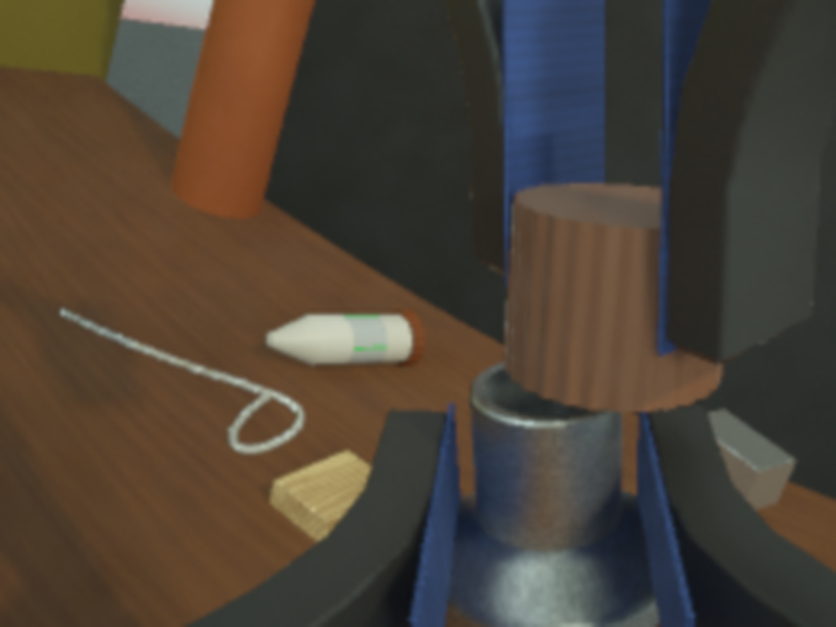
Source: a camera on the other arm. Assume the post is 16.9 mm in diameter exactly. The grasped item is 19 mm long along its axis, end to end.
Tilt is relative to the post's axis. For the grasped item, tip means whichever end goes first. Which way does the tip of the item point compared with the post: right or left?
Left

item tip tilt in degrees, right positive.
-4

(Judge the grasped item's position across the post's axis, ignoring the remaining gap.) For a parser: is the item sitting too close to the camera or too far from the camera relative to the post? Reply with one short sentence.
It is too far from the camera.

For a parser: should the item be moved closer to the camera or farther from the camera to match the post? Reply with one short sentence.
It should be moved closer to the camera.

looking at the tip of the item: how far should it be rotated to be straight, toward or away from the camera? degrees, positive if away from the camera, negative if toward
+4°

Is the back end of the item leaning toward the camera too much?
No

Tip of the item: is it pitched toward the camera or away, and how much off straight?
Toward, 4°

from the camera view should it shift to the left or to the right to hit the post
to the left

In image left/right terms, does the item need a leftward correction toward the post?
Yes
